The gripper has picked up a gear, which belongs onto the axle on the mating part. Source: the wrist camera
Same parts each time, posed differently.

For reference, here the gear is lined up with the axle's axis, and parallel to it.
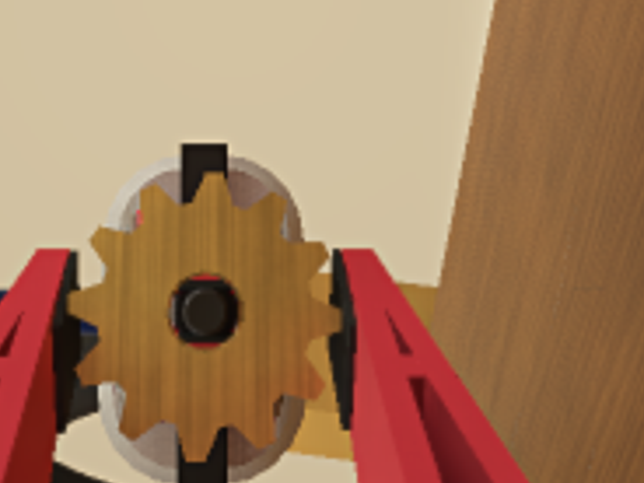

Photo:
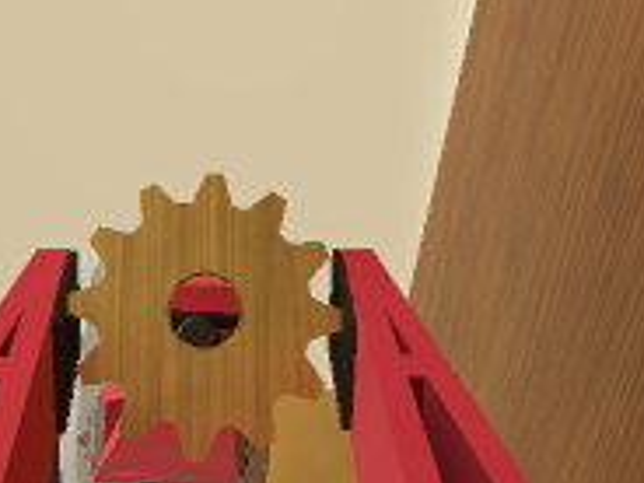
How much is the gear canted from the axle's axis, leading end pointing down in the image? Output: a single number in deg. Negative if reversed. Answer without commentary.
-5

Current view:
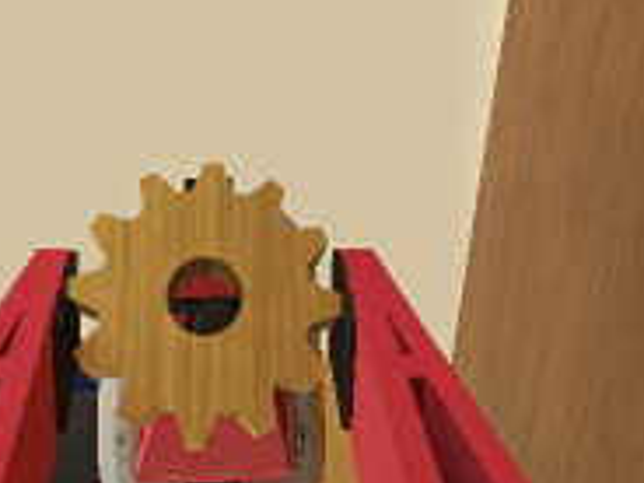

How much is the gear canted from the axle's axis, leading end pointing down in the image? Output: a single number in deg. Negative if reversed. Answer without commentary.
4

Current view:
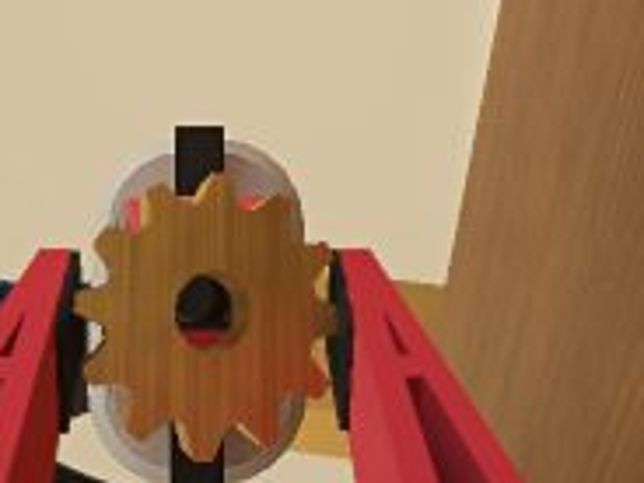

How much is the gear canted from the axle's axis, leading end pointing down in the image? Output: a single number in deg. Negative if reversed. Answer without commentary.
0

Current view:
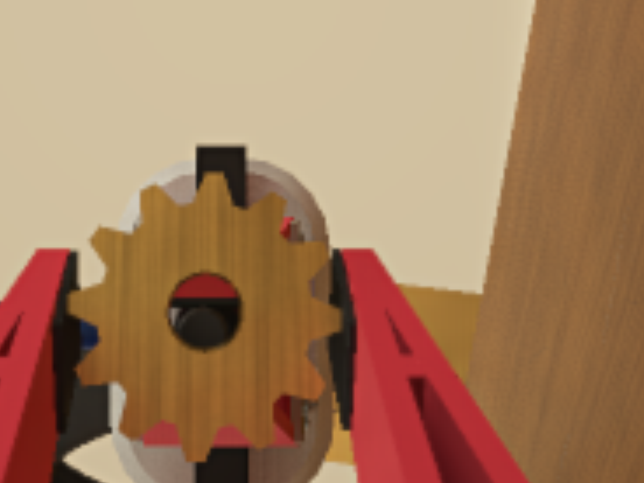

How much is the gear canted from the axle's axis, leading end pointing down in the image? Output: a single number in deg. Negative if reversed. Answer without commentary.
0

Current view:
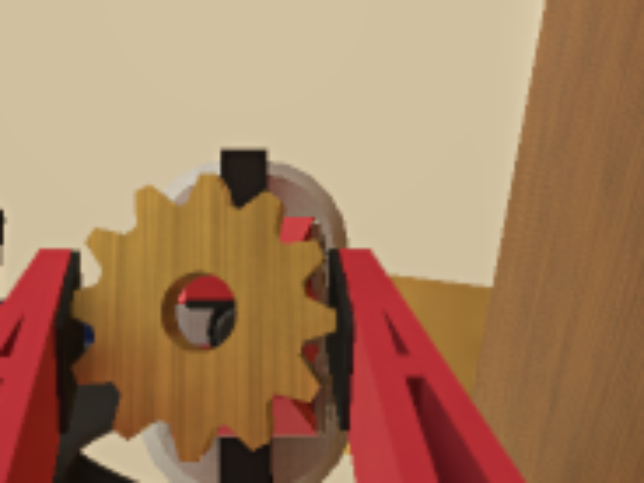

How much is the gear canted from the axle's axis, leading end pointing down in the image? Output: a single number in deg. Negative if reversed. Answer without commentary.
0

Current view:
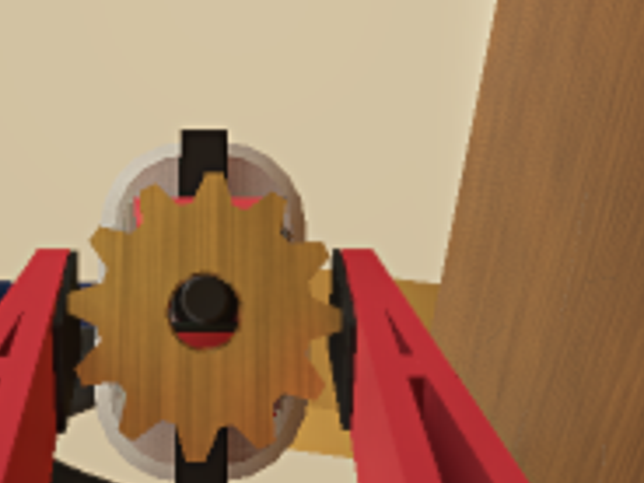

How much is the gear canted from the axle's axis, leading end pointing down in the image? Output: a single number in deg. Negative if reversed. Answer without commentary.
0

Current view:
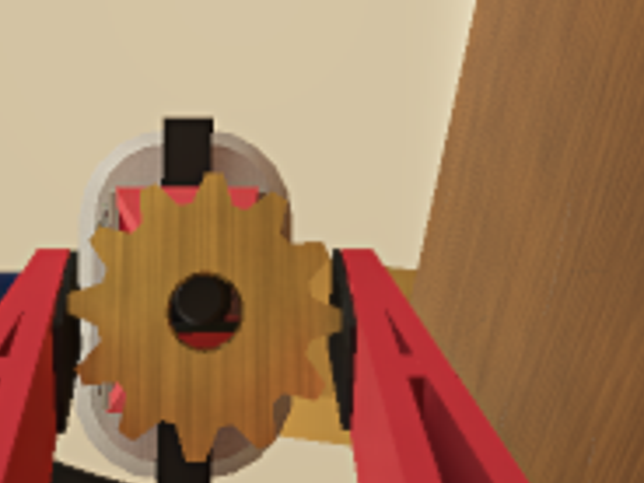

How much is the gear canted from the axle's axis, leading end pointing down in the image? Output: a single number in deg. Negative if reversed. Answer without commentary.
1
